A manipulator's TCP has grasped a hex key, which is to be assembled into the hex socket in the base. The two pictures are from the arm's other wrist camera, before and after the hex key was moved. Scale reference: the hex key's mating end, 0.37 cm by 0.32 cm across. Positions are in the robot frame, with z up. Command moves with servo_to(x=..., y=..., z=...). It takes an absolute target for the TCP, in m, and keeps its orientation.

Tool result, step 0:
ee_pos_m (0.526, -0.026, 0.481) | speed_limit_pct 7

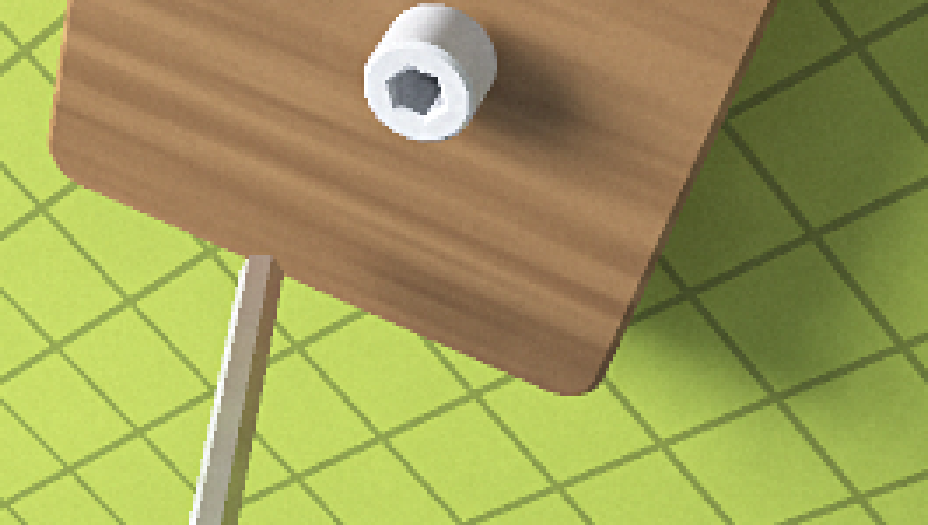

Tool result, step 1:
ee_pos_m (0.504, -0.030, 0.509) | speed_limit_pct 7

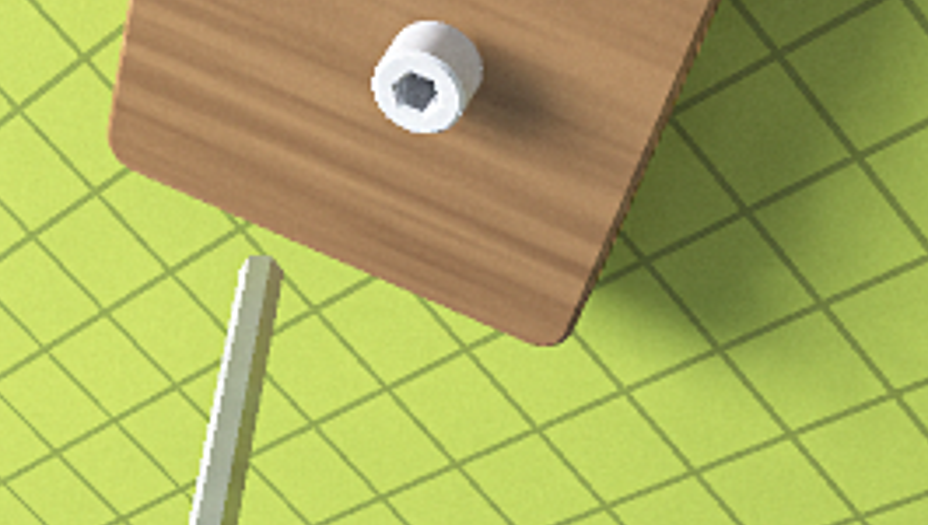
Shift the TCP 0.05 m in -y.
servo_to(x=0.504, y=-0.080, z=0.509)

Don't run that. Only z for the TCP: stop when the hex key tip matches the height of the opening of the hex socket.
servo_to(x=0.504, y=-0.030, z=0.480)

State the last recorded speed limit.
7%

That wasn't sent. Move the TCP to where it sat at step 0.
servo_to(x=0.526, y=-0.026, z=0.481)
